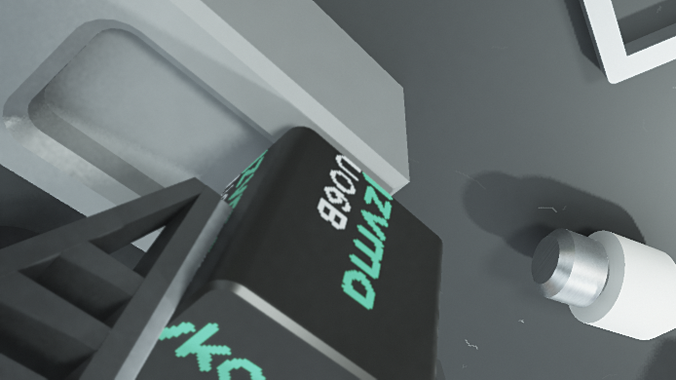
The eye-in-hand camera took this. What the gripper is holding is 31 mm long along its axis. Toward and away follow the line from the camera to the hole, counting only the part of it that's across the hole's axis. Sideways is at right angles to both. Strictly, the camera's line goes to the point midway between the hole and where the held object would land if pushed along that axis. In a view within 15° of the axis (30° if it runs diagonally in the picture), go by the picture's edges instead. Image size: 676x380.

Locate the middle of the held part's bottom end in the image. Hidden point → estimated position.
[336, 219]
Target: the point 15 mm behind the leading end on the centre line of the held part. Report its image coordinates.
[314, 291]
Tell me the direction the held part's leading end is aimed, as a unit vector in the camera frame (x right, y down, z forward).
[0.00, -0.46, 0.89]
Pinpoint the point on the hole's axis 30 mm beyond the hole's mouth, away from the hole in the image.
[65, 315]
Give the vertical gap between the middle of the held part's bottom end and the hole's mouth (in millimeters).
3
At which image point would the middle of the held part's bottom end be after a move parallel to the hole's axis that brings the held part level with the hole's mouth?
[338, 205]
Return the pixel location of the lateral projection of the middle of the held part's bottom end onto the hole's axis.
[154, 162]
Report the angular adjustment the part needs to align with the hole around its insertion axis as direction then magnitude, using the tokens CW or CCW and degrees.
CW 3
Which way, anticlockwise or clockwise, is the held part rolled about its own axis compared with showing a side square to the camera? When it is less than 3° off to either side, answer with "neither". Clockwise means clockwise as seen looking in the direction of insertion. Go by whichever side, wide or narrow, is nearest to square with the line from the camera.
clockwise
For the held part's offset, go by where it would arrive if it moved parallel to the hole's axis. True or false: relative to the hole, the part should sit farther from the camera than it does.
False
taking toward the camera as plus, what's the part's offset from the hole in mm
-2 mm
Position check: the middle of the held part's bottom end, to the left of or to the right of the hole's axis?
right
